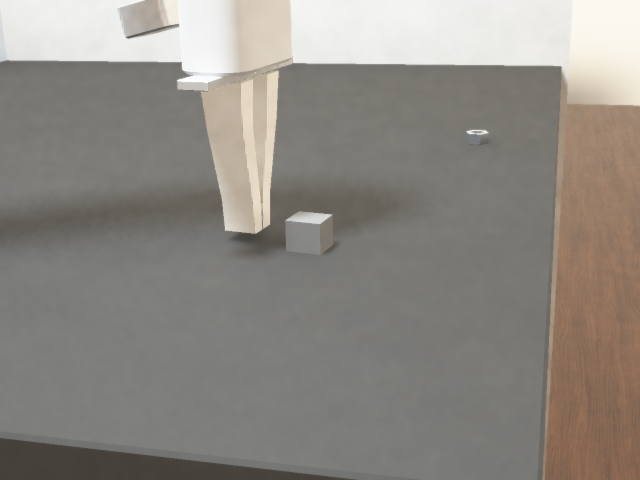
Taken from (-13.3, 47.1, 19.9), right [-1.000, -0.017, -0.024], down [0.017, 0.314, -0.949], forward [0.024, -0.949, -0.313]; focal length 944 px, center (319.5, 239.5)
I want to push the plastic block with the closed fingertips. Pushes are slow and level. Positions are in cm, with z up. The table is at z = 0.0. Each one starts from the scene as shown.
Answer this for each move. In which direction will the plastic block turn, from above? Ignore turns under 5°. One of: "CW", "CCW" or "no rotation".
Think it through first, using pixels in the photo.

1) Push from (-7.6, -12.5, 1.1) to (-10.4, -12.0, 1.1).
Center of mass: (309, 232)
Path: (255, 229) to (297, 231)
Looking along the push, its line passes 0.1 cm left of the center of mass.
That leaves almost no lever to turn it.
Answer: no rotation

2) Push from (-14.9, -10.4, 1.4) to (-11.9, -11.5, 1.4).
Center of mass: (309, 232)
Path: (367, 231) to (319, 227)
The line of the push goes through the center of mass.
That leaves almost no lever to turn it.
Answer: no rotation
